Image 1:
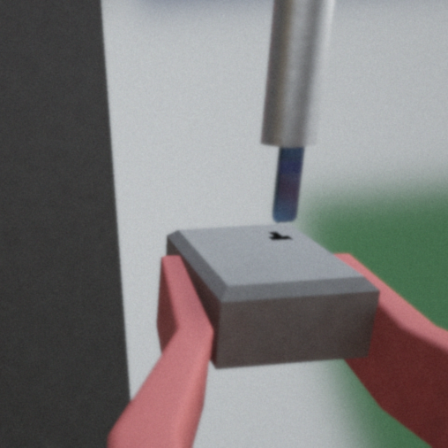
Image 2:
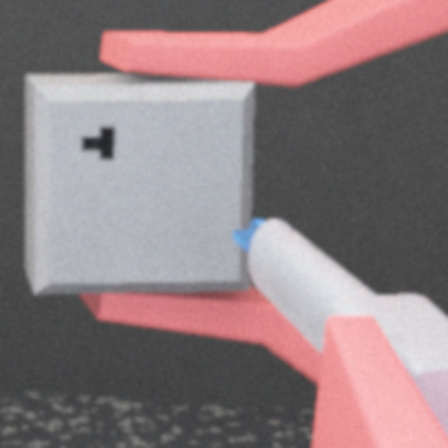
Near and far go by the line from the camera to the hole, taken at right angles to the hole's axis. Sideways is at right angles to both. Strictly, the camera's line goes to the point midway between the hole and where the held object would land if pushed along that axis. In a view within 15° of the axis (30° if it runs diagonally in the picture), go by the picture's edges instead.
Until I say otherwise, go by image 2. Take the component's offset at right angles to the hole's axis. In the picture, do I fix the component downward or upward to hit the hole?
Fix it upward in the picture.

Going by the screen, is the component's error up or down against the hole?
The error is down on the screen.

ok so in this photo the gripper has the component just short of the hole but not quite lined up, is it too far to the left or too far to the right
too far to the right

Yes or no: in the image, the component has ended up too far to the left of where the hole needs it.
No
